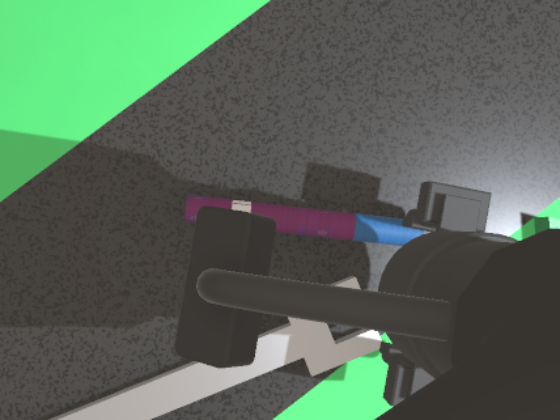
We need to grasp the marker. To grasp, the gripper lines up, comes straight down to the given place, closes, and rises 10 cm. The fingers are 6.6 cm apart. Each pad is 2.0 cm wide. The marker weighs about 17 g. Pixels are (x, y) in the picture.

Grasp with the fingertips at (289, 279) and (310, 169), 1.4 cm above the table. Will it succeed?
No.
